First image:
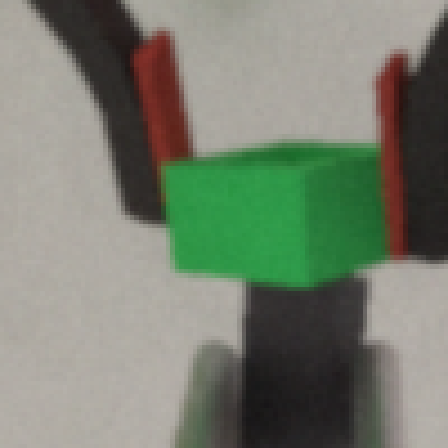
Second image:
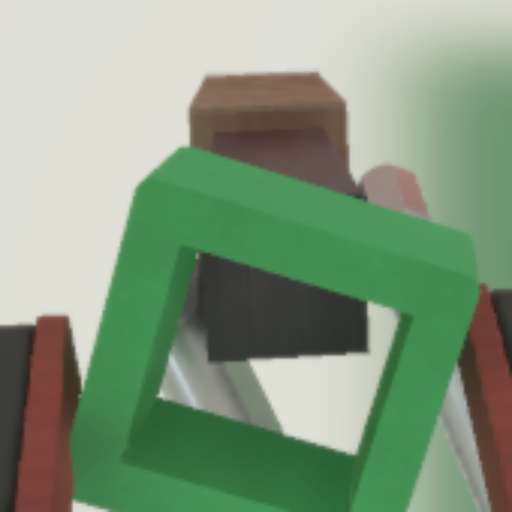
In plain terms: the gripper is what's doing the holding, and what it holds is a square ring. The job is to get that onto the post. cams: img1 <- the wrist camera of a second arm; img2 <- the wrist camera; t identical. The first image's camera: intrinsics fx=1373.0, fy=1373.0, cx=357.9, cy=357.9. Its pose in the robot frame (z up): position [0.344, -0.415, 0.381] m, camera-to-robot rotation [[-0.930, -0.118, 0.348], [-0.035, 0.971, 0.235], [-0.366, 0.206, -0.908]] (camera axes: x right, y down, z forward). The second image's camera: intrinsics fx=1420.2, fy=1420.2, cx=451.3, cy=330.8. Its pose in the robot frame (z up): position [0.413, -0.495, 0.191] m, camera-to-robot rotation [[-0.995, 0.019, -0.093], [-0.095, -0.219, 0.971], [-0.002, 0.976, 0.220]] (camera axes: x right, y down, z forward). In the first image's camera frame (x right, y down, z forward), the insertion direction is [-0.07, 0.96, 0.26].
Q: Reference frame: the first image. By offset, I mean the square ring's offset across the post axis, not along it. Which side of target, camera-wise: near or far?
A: Near.
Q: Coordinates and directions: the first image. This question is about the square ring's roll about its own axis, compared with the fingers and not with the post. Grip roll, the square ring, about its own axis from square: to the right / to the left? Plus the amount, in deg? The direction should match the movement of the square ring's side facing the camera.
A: left, 20°
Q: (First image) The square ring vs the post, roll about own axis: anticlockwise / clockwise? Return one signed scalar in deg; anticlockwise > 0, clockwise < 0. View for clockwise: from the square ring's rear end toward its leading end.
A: -19
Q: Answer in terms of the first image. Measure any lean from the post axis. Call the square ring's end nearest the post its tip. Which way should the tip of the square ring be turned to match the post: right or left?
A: Left
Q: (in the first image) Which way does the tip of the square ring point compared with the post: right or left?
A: Right
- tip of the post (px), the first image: (309, 277)
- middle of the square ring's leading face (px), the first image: (298, 262)
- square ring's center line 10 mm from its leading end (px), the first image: (292, 187)
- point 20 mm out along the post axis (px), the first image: (318, 129)
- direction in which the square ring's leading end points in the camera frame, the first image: [0.06, 0.96, 0.26]
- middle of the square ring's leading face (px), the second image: (285, 332)
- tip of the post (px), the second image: (285, 279)
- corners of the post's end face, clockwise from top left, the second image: (196, 201), (362, 194), (369, 353), (207, 363)
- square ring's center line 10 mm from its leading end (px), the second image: (271, 371)
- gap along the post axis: 0.3 cm
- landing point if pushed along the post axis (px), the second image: (284, 325)
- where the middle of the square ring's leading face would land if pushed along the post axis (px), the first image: (296, 282)
